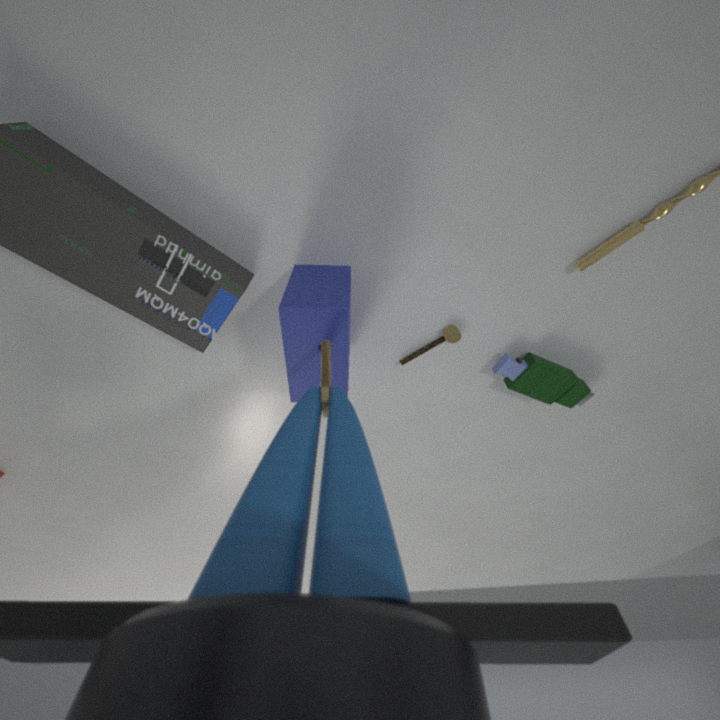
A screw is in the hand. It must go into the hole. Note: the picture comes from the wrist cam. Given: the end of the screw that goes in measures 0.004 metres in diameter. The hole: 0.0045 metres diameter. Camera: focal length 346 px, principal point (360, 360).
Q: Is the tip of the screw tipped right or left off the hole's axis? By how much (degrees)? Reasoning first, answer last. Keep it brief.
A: Tip at (326, 343)
30 mm back along its center line: (326, 392)
If it were straight, that would be at (319, 392)
The difference has a component of 6.5 px right
At about 2.8 px/mm, that's 6.5 / 2.8 = 2.3 mm
Its rear end leans asin(2.3 / 30) = 4° that way, so its tip points left
Answer: left, 4 degrees
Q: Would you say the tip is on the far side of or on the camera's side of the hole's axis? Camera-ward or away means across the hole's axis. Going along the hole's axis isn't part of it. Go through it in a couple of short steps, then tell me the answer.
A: Tip at (326, 343), hole at (323, 348)
Gap along the axis ≈ 1.0 mm
Pushed straight in, it lands at (326, 342)
Its miss has a component of 6.4 px towards the camera
Scale that way ≈ 1.87 px/mm
Offset = 6.4 / 1.87 = 3.4 mm
Answer: camera's side
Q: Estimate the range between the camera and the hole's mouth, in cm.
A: 15.1 cm
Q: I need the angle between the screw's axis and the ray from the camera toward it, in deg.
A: 36 degrees
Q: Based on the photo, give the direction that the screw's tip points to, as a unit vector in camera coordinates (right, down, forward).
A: [-0.08, -0.62, 0.78]
